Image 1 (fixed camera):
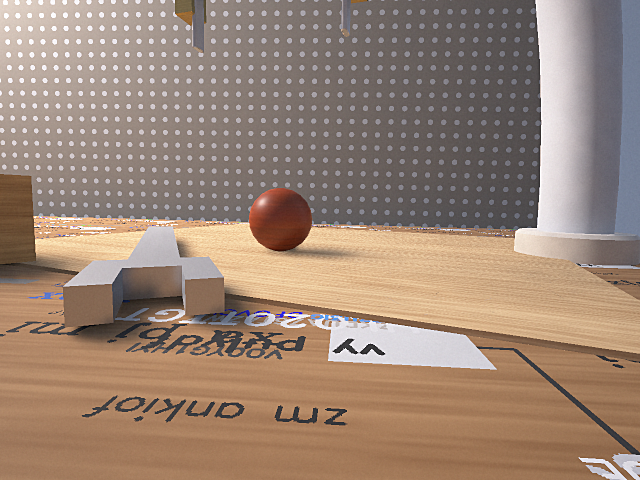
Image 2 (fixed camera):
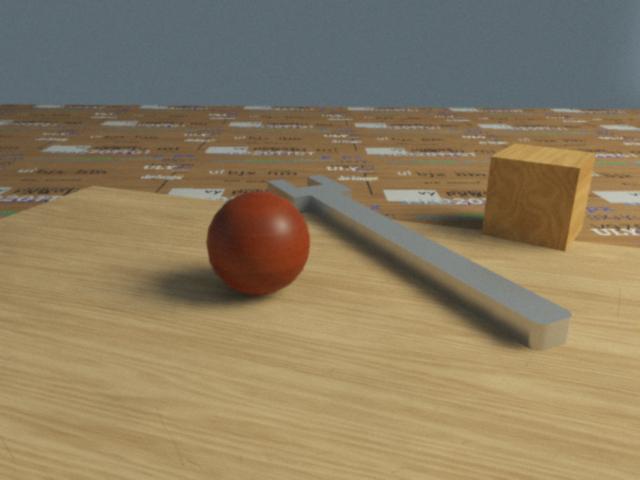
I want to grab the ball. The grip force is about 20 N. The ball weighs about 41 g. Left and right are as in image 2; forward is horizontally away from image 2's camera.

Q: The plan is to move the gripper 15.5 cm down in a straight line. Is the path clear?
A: No
